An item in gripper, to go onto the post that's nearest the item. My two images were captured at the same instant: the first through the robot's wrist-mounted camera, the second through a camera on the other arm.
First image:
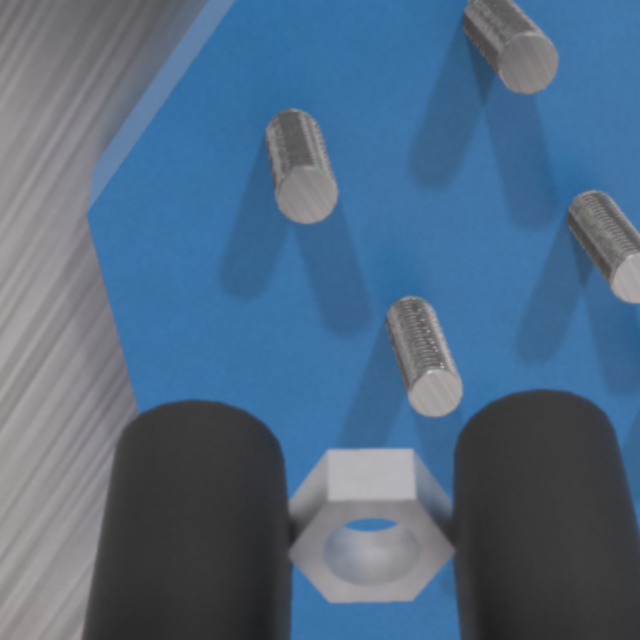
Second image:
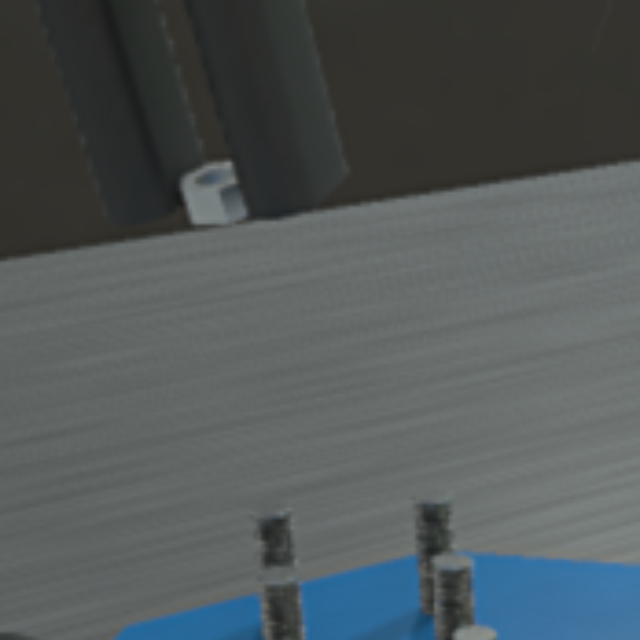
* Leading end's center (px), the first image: (369, 498)
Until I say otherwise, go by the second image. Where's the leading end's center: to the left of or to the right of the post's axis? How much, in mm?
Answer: 2.2 mm left
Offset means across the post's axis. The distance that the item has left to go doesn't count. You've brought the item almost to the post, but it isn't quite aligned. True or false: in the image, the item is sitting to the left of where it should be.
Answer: True
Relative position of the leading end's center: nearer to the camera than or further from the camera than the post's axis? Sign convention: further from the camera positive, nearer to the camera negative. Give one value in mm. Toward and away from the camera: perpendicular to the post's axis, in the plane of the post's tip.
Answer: -4.4
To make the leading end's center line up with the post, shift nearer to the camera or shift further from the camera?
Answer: Further
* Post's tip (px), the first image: (307, 196)
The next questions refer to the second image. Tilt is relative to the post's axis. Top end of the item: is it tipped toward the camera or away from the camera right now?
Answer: toward
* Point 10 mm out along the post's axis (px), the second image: (265, 445)
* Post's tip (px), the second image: (271, 508)
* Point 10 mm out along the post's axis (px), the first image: (316, 235)
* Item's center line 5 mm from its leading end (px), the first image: (371, 551)
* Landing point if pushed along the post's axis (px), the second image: (257, 519)
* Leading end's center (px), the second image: (227, 211)
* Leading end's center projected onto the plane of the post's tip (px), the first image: (312, 244)
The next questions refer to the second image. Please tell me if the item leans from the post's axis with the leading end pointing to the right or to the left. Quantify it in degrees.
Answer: 10 degrees right
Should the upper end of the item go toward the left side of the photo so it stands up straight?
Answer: No
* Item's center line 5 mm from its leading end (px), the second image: (217, 176)
